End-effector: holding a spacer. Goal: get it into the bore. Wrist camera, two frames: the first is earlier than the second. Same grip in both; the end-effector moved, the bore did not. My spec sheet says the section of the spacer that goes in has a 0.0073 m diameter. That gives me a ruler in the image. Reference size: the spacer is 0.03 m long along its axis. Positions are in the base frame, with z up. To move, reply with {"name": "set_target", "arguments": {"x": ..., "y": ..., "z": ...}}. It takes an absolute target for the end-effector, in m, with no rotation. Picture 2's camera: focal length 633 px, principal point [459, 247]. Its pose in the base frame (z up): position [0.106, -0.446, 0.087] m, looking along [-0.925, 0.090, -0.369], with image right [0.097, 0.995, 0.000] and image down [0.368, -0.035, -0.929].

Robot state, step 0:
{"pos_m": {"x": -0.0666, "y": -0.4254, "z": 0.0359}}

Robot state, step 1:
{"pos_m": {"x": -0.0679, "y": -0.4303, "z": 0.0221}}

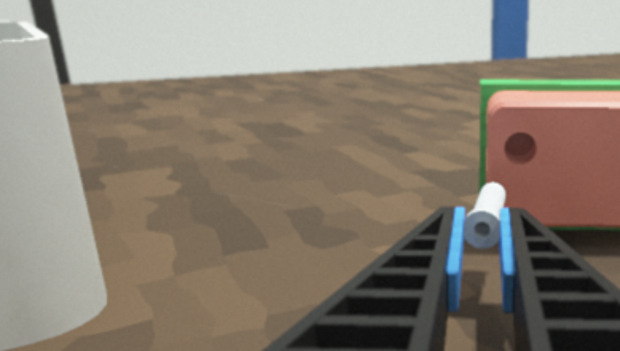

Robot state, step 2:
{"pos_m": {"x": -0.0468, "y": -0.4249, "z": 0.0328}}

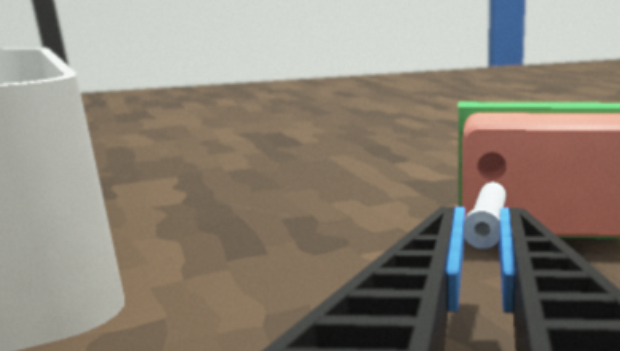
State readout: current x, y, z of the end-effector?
{"x": -0.0468, "y": -0.4249, "z": 0.0328}
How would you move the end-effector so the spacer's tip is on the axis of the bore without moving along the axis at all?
{"name": "set_target", "arguments": {"x": -0.0468, "y": -0.4249, "z": 0.0328}}
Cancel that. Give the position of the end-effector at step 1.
{"x": -0.0679, "y": -0.4303, "z": 0.0221}
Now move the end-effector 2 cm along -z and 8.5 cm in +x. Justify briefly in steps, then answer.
Now at {"x": -0.0468, "y": -0.4249, "z": 0.0328}
Move by {"x": 0.0850, "y": 0.0000, "z": -0.0200}
x: -0.0468 + 0.0850 = 0.0382
y: -0.4249 + 0.0000 = -0.4249
z: 0.0328 - 0.0200 = 0.0128
Answer: {"name": "set_target", "arguments": {"x": 0.0382, "y": -0.4249, "z": 0.0128}}
